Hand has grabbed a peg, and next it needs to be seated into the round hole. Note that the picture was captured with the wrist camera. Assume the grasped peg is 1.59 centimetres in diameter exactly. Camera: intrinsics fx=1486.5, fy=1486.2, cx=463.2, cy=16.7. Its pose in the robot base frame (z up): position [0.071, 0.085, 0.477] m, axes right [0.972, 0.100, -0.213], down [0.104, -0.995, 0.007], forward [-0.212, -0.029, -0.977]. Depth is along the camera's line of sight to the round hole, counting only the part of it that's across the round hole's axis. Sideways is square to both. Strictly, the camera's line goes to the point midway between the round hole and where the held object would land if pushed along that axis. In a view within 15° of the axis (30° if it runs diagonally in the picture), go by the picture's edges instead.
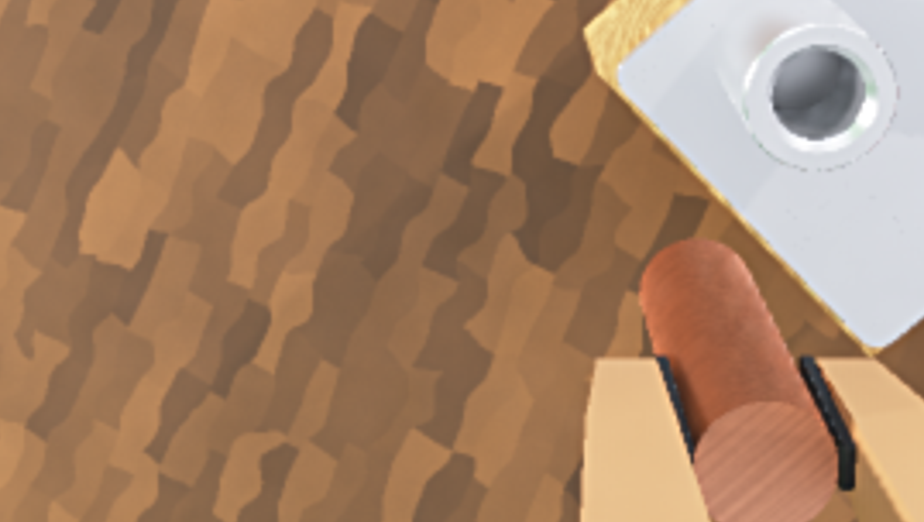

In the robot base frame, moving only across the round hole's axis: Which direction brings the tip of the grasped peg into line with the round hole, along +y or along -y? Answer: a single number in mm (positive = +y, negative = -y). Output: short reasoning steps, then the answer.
Move right ≈ 33.7 mm, along [0.81, 0.58, -0.07]
Move to the far side ≈ 17.7 mm, along [0.54, -0.78, -0.30]
y: 33.7 × 0.58 + 17.7 × -0.78 = 5.7 mm
=> 5.7

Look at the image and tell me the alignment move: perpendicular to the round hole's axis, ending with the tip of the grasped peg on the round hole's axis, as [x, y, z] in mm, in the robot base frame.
[36.9, 5.8, -7.7]

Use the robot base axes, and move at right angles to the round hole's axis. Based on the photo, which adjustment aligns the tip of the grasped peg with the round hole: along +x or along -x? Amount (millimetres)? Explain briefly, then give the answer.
Move right ≈ 33.7 mm, along [0.81, 0.58, -0.07]
Move to the far side ≈ 17.7 mm, along [0.54, -0.78, -0.30]
x: 33.7 × 0.81 + 17.7 × 0.54 = 36.9 mm
=> +x, 36.9 mm

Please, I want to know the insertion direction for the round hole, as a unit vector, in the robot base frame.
[-0.23, 0.21, -0.95]

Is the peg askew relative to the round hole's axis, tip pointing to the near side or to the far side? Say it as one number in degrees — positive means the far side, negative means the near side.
2

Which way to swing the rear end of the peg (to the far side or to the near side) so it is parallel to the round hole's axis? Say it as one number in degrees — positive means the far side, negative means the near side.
2
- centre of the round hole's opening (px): (821, 98)
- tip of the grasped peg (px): (695, 291)
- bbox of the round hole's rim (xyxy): [773, 52, 868, 143]
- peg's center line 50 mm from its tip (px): (763, 465)
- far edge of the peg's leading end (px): (722, 336)
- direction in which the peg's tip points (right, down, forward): [0.00, -0.20, 0.98]
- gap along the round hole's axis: 87.3 mm
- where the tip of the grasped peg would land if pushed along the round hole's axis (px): (629, 108)
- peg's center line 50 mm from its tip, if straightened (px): (765, 482)
